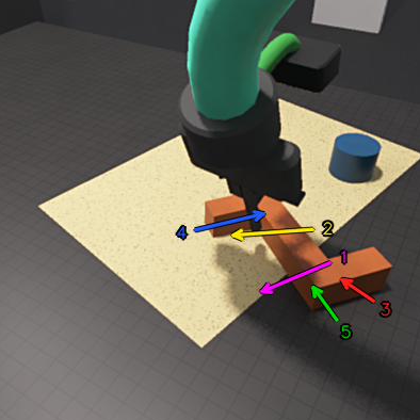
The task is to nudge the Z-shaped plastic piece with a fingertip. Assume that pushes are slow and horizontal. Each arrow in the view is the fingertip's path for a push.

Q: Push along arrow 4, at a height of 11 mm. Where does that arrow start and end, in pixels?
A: From (195, 229) to (263, 213)

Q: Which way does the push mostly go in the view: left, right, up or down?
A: right

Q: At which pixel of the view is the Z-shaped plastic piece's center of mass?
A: (288, 242)

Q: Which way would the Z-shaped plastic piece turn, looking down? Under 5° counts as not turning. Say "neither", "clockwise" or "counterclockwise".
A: clockwise
